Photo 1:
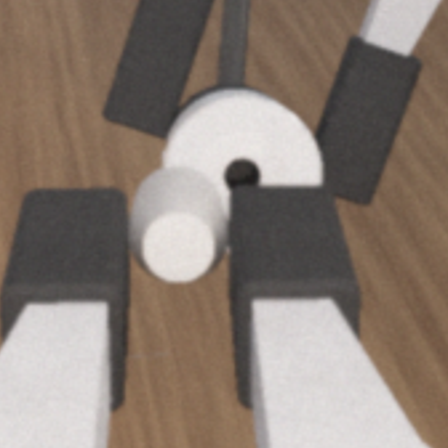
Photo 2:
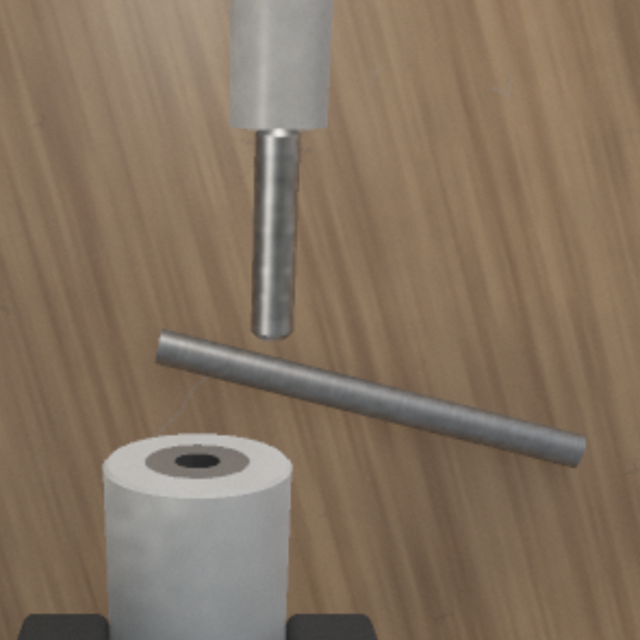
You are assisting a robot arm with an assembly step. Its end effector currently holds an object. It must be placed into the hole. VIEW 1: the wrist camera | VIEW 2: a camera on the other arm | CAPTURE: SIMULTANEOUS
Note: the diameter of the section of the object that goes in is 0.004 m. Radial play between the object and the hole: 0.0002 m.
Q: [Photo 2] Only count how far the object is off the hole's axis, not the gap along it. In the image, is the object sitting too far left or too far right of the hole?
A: Right
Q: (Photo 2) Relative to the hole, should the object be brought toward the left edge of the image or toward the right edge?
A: It should be brought toward the left edge.
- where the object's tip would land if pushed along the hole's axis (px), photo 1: (177, 177)
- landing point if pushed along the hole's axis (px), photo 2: (268, 453)
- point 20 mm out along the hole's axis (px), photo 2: (197, 242)
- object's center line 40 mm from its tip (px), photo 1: (178, 245)
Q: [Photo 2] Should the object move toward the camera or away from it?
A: toward
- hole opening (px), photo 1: (242, 176)
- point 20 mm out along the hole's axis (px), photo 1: (251, 196)
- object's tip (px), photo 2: (271, 337)
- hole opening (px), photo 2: (197, 461)
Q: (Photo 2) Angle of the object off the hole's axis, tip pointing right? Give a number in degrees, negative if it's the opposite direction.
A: 0
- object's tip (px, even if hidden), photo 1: (177, 188)
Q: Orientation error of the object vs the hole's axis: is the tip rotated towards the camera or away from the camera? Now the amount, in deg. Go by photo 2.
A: 0°
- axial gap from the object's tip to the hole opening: 11.2 mm
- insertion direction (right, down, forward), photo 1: [0.01, -0.16, 0.99]
